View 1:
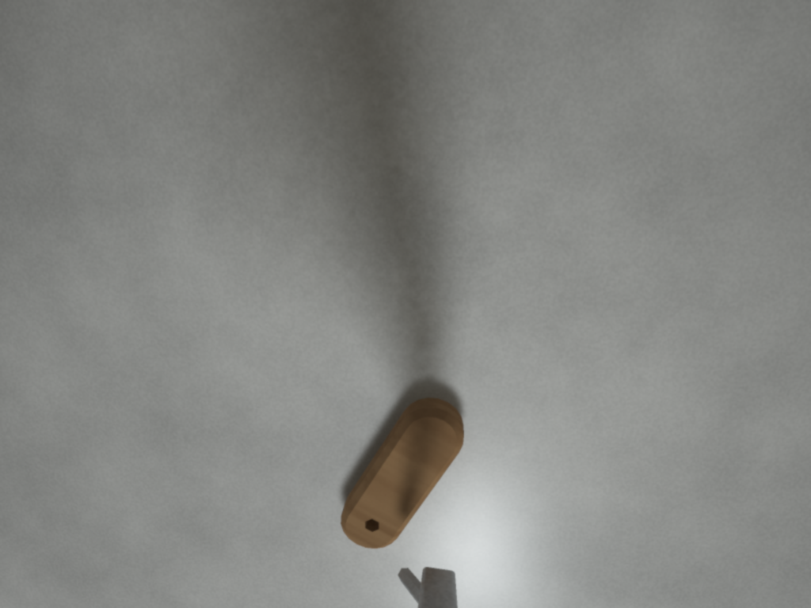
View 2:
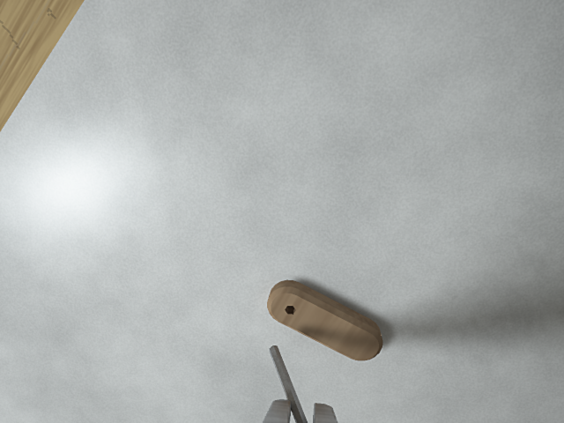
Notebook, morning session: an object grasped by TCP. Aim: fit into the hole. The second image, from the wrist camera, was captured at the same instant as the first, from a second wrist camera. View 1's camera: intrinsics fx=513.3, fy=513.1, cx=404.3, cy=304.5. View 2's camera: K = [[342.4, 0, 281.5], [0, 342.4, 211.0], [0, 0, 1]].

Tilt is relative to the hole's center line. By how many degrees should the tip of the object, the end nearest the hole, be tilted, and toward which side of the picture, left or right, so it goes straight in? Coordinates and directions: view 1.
16.4° to the right

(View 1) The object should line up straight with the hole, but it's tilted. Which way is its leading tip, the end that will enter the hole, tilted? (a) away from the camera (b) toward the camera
a

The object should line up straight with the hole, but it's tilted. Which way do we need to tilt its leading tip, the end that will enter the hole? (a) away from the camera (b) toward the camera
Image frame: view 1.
b

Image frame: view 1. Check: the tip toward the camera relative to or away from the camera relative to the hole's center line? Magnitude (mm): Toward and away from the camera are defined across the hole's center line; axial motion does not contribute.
Away, 4.5 mm

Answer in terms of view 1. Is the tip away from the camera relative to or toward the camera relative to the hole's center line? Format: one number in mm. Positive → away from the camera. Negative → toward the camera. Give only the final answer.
4.5
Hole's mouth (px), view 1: [372, 525]
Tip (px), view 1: [404, 574]
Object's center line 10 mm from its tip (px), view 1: [416, 588]
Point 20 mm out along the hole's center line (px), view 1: [359, 586]
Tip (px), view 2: [273, 347]
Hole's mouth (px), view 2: [290, 310]
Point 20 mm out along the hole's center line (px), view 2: [284, 345]
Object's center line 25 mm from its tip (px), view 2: [300, 418]
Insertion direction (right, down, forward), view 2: [0.11, -0.29, 0.95]
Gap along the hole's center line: 9.7 mm
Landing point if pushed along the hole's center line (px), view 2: [276, 331]
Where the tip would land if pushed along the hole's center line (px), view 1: [407, 545]
